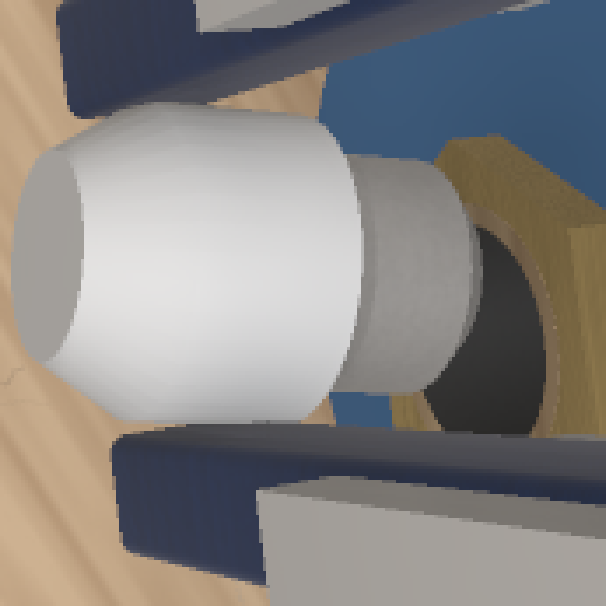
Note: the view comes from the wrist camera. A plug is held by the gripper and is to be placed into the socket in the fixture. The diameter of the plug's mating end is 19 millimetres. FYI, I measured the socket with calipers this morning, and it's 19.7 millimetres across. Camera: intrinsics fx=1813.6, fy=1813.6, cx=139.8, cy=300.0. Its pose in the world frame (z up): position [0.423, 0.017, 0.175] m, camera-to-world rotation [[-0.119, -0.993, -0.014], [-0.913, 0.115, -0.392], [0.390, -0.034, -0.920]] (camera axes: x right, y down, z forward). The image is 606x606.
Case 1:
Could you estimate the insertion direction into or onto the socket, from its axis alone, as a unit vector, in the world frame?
[0.00, -1.00, 0.00]
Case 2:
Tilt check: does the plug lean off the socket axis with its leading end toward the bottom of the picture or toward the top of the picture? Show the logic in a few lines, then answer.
Leading end at [437, 278]
30 mm back along its center line: [95, 258]
If it were straight, that would be at [98, 324]
The difference has a component of 65.8 px toward the top of the picture
At about 13.28 px/mm, that's 65.8 / 13.28 = 5.0 mm
Its back end leans asin(5.0 / 30) = 10° that way, so its leading end points toward the bottom of the picture
Final answer: down
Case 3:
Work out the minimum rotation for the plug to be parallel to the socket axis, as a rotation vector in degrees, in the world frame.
[0, 0, 10]
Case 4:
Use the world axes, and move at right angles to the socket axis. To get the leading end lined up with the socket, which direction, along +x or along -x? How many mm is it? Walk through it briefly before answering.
Move toward the bottom of the picture ≈ 5.6 mm, along [-1.00, 0.00, 0.05]
Move to the far side ≈ 0.1 mm, along [-0.05, 0.00, -1.00]
x: 5.6 × -1.0 + 0.1 × -0.05 = -5.6 mm
Final answer: -x, 5.6 mm
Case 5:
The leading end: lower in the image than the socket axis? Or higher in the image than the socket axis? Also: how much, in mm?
higher, 5.6 mm
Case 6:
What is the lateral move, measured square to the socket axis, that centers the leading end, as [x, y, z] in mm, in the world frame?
[-5.6, 0.0, 0.1]
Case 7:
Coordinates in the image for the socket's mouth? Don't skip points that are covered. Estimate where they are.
[474, 342]
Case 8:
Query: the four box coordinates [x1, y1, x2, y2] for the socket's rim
[409, 223, 546, 460]
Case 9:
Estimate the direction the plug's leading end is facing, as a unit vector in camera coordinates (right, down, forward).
[0.92, 0.05, 0.39]
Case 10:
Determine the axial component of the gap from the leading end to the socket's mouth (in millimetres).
2.7 mm
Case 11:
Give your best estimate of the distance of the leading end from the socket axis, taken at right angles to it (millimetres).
5.6 mm
